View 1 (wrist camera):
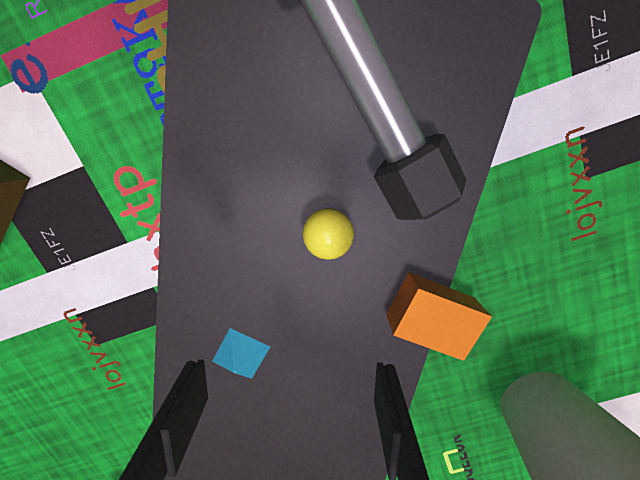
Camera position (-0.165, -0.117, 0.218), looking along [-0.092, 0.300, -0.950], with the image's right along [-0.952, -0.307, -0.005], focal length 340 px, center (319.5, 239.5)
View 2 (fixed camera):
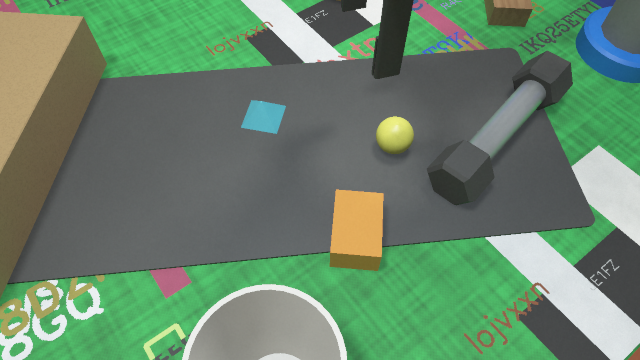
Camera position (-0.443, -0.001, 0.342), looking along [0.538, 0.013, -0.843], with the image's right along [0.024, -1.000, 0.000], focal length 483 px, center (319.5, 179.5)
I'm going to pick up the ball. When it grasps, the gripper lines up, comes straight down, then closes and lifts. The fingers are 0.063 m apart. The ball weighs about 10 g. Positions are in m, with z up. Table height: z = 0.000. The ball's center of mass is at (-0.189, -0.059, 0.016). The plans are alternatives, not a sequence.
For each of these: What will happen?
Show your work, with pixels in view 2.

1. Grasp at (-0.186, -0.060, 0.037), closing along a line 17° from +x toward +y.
Open fingertips: (385, 89) and (413, 146)
Their height above the table: 0.037 m
Way in: clear.
Between the pads: nothing. They close 0.005 m short of it.
Answer: The fingers miss it, and close on air.

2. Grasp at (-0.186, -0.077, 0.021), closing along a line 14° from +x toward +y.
Open fingertips: (405, 101) and (429, 158)
Their height above the table: 0.021 m
Way in: a finger hits the dumbbell at (443, 157).
Answer: A finger hits the dumbbell on the way in.
